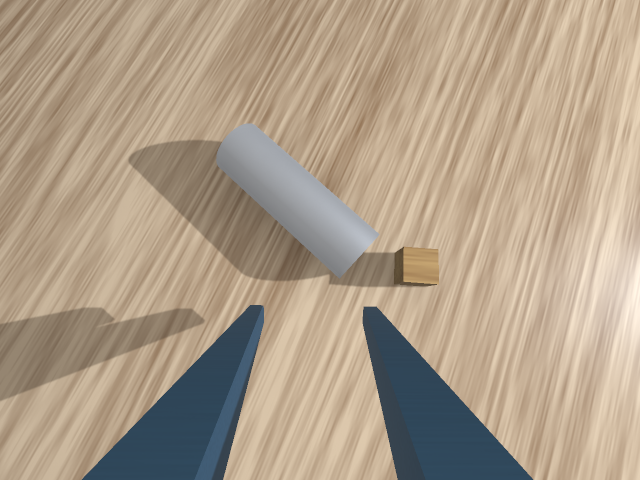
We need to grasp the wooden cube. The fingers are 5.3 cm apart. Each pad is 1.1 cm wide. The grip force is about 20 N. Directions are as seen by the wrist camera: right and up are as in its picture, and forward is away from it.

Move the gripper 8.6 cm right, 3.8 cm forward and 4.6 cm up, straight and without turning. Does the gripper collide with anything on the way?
Yes.

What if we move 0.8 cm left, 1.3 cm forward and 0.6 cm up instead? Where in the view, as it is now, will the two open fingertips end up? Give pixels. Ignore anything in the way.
(254, 297) and (346, 298)

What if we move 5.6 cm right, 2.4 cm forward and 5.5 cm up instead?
(362, 213) and (448, 215)

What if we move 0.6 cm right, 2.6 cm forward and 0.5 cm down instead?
(282, 310) and (367, 311)

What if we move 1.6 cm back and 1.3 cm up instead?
(257, 293) and (367, 294)

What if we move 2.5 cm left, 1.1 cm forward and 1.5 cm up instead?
(224, 281) and (317, 283)

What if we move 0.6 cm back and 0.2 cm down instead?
(261, 319) and (364, 320)

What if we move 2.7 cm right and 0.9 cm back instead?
(313, 317) and (418, 318)
